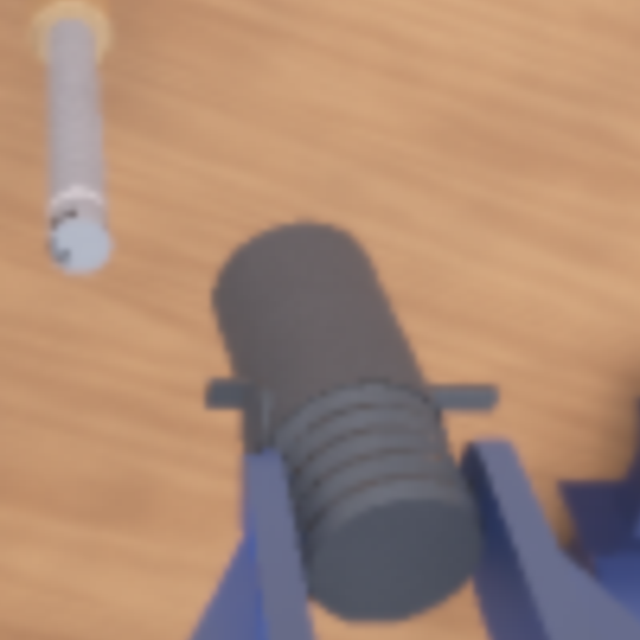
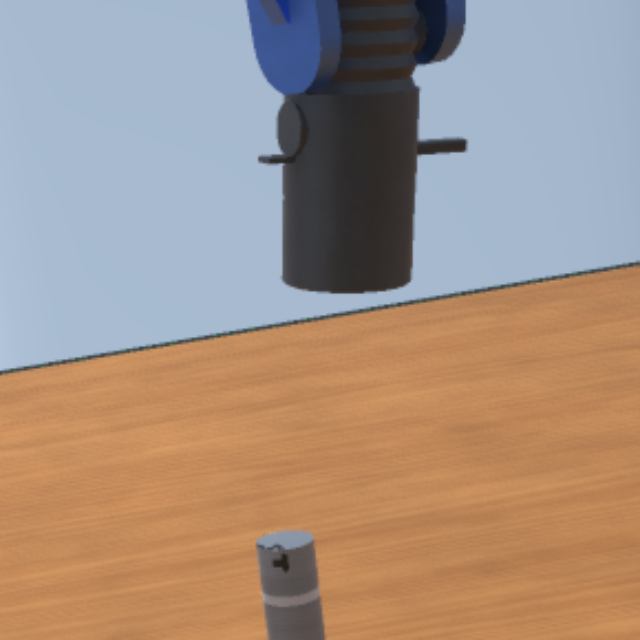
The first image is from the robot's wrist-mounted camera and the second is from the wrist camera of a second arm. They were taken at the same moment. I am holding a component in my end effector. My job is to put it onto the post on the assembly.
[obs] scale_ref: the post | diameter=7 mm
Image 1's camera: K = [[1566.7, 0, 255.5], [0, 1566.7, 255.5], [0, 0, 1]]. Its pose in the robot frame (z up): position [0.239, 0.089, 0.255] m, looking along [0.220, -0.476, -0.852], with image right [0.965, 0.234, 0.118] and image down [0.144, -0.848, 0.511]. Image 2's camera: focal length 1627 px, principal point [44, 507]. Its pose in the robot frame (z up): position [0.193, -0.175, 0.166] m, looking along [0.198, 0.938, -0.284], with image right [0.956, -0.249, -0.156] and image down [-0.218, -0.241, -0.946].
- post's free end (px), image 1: [79, 246]
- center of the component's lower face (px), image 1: [292, 288]
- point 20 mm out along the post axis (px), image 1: [84, 345]
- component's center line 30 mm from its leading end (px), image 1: [375, 508]
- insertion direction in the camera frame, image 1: [-0.12, -0.51, 0.85]
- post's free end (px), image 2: [284, 540]
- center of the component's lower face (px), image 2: [346, 280]
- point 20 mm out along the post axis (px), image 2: [265, 379]
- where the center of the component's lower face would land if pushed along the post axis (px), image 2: [367, 482]
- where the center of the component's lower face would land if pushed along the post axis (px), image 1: [259, 161]

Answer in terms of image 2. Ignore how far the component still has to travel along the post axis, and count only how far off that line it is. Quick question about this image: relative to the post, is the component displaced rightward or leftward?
It's displaced rightward.

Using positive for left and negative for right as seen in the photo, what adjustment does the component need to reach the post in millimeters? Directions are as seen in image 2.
+11.0 mm

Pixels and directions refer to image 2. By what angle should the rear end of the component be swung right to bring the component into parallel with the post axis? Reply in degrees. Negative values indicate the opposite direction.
-7

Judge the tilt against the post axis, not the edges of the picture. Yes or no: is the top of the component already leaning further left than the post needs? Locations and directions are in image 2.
no

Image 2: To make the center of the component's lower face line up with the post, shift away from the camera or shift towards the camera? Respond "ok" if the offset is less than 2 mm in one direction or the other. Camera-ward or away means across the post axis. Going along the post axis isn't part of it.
towards

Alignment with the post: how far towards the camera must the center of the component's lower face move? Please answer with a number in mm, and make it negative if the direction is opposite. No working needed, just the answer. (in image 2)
19.8
